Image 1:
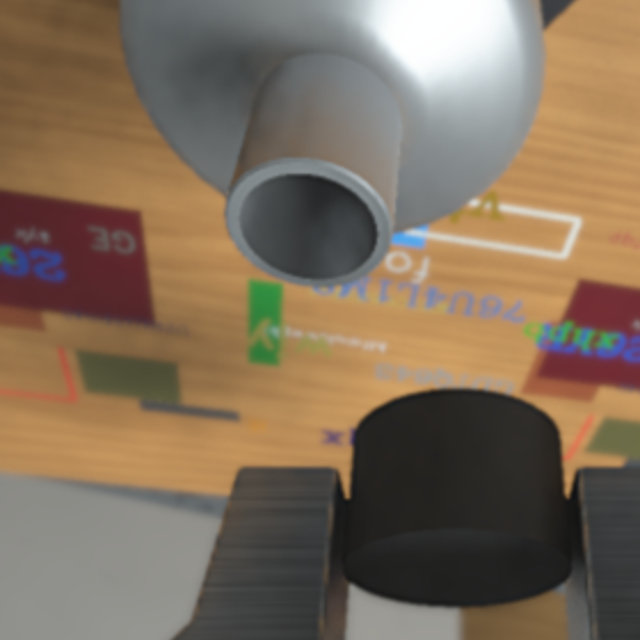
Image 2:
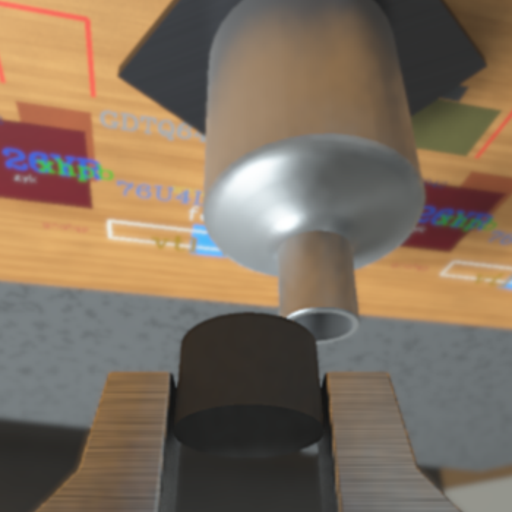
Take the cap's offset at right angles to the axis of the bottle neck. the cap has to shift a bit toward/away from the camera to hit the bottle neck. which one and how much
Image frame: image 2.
away, 20.0 mm

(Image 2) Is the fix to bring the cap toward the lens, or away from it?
Away from the lens, 20.0 mm.

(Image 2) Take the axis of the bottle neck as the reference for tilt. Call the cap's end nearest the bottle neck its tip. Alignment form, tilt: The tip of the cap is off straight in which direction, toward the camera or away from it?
The tip is off straight by 6° away from the camera.

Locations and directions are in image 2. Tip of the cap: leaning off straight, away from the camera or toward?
Away

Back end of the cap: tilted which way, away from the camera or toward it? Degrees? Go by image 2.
Toward the camera, 6°

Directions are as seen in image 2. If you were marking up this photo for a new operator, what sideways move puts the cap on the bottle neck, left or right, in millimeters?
Right, 13.4 mm

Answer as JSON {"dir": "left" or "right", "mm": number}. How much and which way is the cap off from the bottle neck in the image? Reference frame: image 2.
{"dir": "left", "mm": 13.4}

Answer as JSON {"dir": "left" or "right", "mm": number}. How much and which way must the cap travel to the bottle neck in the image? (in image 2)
{"dir": "right", "mm": 13.4}
